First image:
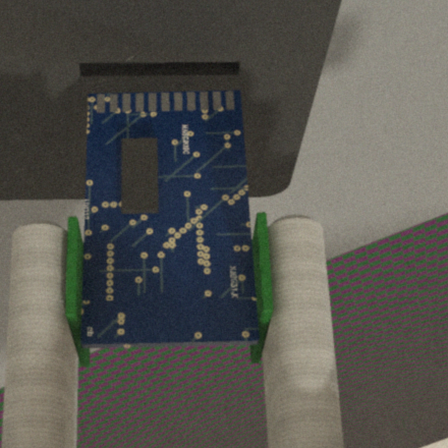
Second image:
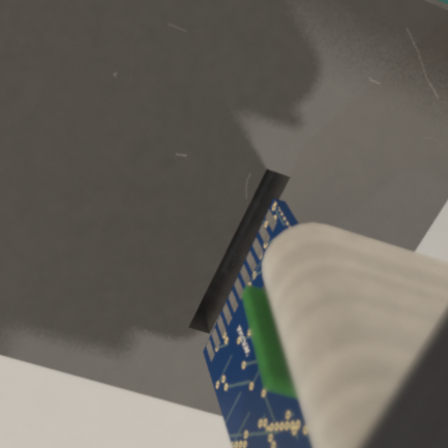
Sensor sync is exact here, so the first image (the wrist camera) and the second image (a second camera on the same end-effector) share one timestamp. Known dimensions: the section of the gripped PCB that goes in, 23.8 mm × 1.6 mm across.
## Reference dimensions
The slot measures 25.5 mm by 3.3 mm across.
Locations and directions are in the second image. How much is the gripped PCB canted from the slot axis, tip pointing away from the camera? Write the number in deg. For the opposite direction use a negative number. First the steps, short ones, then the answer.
Tip at [241, 279]
30 mm back along its center line: [309, 438]
If it were straight, that would be at [286, 436]
The difference has a component of 8.5 px away from the camera
At about 7.54 px/mm, that's 8.5 / 7.54 = 1.1 mm
Its rear end leans asin(1.1 / 30) = 2° that way, so its tip points toward the camera
Answer: -2
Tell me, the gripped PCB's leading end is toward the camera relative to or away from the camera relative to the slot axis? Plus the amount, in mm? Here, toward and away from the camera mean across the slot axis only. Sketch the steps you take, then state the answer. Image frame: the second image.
The second image: tip at [241, 279], slot at [236, 256]
The first image: tip at [164, 94], slot at [159, 69]
Let g be the gap along the axis, d the offset away from the second image's camera, and s the offset to the right in the second image
s ≈ -0.2 mm
In the second image it looks 3.1 mm out along the axis: 0.51 g + 0.86 d = 3.1
In the first image it looks 3.9 mm out along the axis: 0.79 g - 0.36 d - 0.5 s = 3.9
Solving: g = 5.1 mm, d = 0.6 mm
Answer: Away, 0.6 mm
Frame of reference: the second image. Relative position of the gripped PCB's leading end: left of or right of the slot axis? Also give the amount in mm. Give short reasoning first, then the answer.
Tip at [241, 279], slot at [236, 256]
Gap along the axis ≈ 5.1 mm
Pushed straight in, it lands at [235, 260]
Its miss has a component of 1.7 px left
Scale that way ≈ 7.54 px/mm
Offset = 1.7 / 7.54 = 0.2 mm
Answer: Left, 0.2 mm
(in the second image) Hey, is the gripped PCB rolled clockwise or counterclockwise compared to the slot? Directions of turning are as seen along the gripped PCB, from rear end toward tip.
Counterclockwise
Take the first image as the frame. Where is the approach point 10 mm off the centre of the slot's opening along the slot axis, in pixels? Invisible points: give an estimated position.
[161, 121]
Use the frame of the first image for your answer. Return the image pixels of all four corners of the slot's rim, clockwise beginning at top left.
[79, 62], [240, 61], [238, 74], [80, 76]
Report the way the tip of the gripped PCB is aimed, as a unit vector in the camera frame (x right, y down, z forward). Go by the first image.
[-0.02, -0.87, 0.50]
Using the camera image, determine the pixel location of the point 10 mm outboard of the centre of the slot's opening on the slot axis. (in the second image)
[247, 295]
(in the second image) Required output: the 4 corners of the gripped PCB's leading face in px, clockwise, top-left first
[273, 197], [284, 200], [213, 353], [202, 350]
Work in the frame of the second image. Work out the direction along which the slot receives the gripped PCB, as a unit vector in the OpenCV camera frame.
[-0.02, -0.55, 0.84]
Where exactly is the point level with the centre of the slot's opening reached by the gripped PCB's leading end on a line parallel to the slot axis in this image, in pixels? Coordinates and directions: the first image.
[163, 68]
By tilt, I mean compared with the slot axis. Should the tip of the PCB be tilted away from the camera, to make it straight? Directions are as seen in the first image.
No
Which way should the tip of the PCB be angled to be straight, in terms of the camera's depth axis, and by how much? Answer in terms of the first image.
Toward the camera, 4°
